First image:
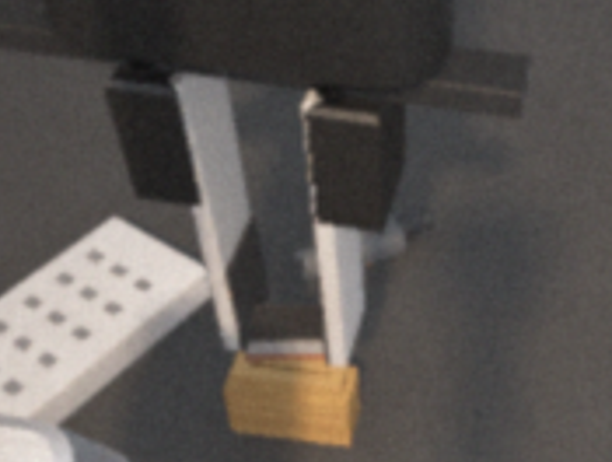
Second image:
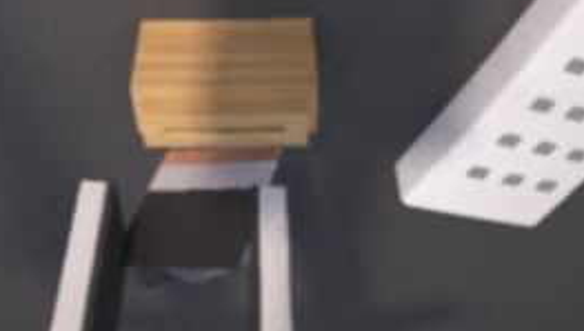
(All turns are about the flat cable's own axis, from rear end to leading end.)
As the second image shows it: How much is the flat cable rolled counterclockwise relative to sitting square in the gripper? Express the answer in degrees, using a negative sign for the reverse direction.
20
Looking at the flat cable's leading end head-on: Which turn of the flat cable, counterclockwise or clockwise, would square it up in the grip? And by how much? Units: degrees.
Counterclockwise, 20 deg
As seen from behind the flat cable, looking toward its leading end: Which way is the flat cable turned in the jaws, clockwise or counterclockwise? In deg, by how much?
Counterclockwise, 20 deg
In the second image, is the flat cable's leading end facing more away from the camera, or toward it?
Away
